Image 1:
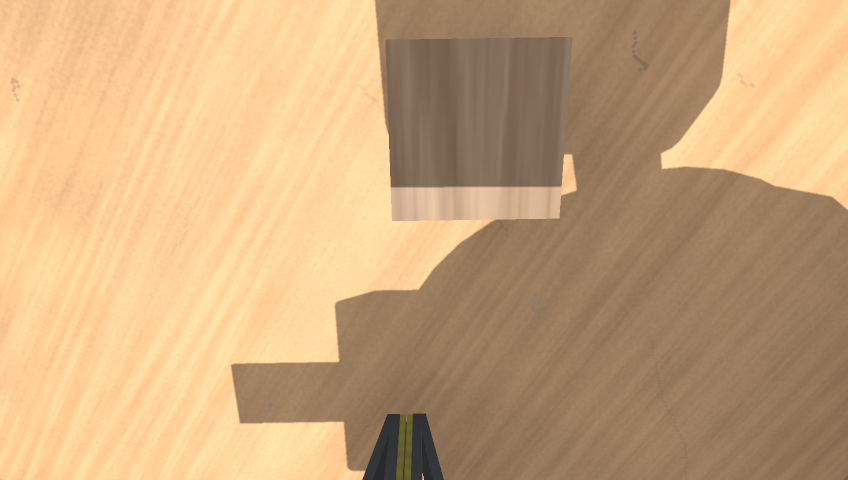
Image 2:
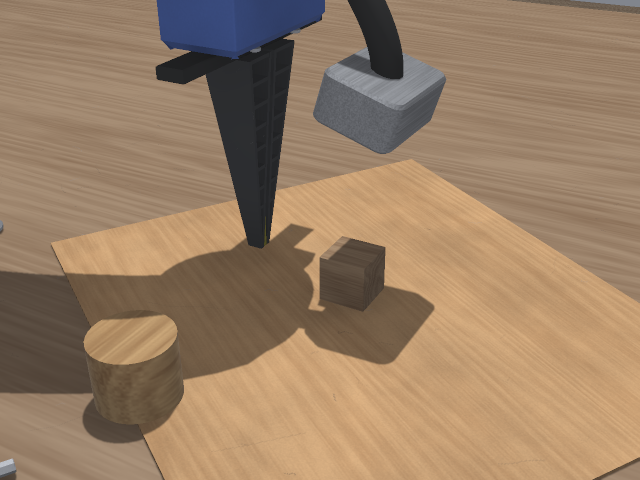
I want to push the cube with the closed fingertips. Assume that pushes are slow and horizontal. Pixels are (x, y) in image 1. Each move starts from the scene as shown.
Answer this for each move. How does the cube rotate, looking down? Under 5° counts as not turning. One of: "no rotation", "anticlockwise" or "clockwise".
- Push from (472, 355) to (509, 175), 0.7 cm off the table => anticlockwise
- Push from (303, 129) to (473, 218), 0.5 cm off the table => anticlockwise
